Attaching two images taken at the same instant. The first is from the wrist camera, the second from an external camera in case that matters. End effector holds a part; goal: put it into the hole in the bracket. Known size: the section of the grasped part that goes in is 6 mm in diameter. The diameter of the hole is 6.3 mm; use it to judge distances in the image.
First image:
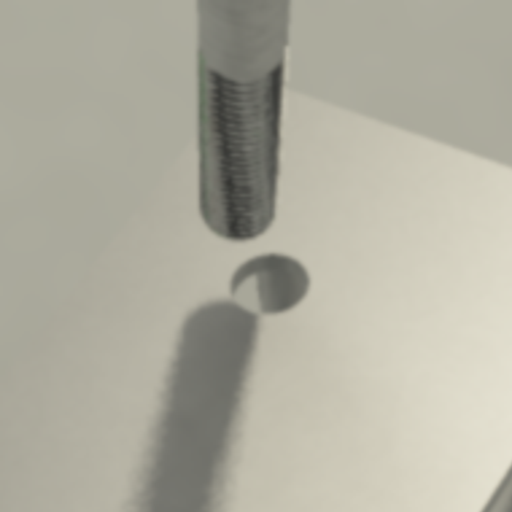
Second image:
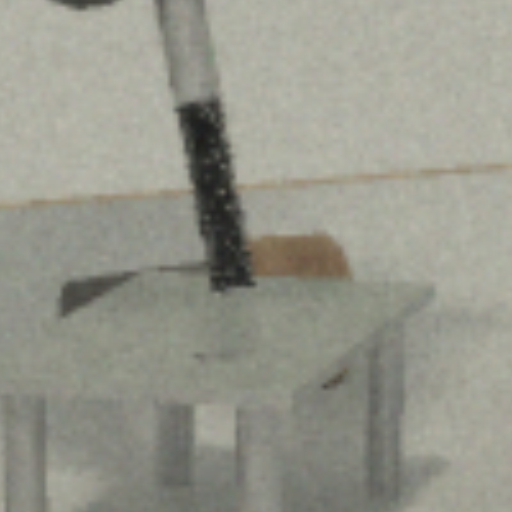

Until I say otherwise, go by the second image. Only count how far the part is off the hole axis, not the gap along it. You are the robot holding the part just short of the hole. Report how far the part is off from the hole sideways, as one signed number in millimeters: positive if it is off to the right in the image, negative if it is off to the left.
+1.9 mm

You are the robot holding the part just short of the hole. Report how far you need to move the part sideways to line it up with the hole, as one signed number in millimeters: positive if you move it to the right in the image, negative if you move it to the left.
-1.9 mm

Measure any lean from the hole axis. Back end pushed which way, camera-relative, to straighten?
Toward the camera.

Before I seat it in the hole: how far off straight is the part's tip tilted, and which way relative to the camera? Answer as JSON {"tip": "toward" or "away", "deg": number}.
{"tip": "toward", "deg": 15}

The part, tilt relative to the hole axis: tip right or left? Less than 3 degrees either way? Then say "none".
Right

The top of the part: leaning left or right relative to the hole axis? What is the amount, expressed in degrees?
Left, 11 degrees

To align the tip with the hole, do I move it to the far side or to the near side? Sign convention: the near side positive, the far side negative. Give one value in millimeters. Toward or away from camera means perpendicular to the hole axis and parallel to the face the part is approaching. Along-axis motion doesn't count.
-0.5
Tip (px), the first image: (238, 207)
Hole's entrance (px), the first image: (269, 283)
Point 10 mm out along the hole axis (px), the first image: (258, 190)
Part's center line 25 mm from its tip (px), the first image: (243, 18)
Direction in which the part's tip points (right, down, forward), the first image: [-0.02, 0.23, 0.97]
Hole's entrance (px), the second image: (218, 356)
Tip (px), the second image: (234, 293)
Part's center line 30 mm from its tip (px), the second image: (186, 39)
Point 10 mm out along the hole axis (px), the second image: (218, 271)
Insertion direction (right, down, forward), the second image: [-0.01, 0.98, 0.22]
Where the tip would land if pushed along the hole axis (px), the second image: (234, 357)
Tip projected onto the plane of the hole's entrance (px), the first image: (248, 275)

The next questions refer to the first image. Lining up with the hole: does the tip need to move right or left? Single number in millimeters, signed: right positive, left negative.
1.6

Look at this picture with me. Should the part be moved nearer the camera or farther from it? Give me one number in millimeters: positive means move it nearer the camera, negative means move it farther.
+1.1 mm
